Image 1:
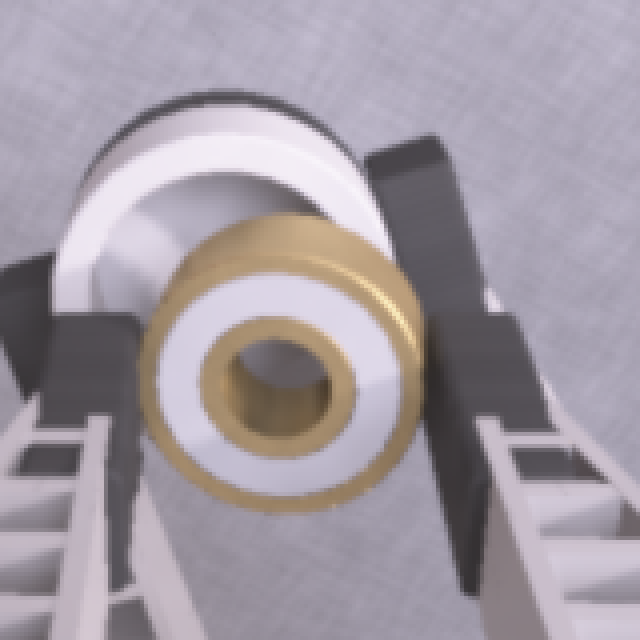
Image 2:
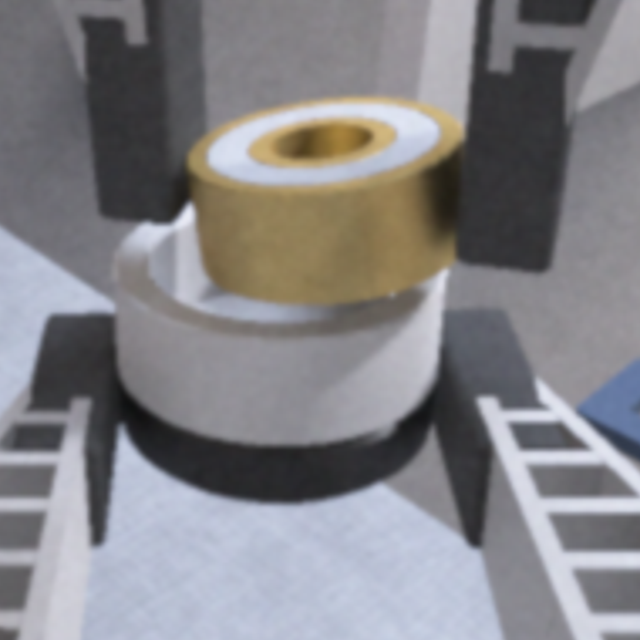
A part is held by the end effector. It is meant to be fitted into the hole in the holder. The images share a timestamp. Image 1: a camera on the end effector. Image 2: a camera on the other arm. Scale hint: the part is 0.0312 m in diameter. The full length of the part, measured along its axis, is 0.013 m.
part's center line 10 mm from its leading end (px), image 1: (279, 377)
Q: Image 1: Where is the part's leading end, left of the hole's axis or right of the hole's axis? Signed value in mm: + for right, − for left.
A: 7.2
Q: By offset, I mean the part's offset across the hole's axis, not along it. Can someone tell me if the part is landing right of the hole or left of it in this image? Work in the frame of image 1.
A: It's landing right of it.
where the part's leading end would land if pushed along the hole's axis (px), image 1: (286, 328)
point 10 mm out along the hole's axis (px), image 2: (278, 183)
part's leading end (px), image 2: (331, 245)
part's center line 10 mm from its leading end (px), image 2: (323, 165)
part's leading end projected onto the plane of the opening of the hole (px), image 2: (330, 276)
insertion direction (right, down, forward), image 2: [0.03, 0.87, 0.49]
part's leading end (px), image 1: (287, 342)
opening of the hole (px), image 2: (277, 257)
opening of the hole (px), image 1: (223, 303)
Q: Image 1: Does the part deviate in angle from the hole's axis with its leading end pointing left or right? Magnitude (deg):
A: right, 7°
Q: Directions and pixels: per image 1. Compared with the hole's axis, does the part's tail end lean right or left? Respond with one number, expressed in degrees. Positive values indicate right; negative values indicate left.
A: -7
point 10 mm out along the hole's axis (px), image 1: (223, 336)
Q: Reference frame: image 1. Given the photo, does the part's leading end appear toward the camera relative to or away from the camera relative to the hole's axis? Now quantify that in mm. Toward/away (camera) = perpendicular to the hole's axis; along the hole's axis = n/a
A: away, 3.6 mm
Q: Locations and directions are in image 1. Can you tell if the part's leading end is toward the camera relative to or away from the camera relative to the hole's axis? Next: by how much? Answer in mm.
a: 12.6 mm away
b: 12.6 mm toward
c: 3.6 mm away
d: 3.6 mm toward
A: c
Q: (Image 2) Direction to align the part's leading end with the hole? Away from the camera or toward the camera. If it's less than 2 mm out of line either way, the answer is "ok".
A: away
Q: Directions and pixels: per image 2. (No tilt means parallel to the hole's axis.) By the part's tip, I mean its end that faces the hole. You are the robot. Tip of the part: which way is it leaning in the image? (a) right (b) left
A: a
